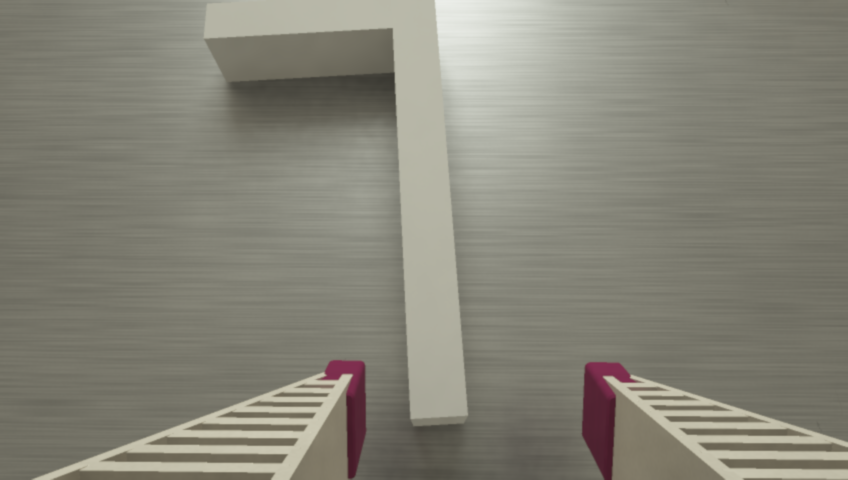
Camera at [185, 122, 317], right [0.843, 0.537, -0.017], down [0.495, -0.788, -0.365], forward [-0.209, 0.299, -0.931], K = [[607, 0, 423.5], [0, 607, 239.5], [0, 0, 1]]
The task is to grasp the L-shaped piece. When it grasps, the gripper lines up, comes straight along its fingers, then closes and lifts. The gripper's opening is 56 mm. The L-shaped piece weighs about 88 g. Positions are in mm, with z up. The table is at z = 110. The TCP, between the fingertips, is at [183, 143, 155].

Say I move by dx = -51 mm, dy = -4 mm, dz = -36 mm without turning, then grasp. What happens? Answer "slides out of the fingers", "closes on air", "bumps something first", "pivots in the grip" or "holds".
bumps something first

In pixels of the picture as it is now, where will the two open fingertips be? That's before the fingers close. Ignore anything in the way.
[243, 338] and [413, 339]

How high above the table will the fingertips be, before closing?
10 mm

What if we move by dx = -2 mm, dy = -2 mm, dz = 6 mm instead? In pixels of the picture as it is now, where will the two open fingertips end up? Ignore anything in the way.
[351, 399] and [576, 401]
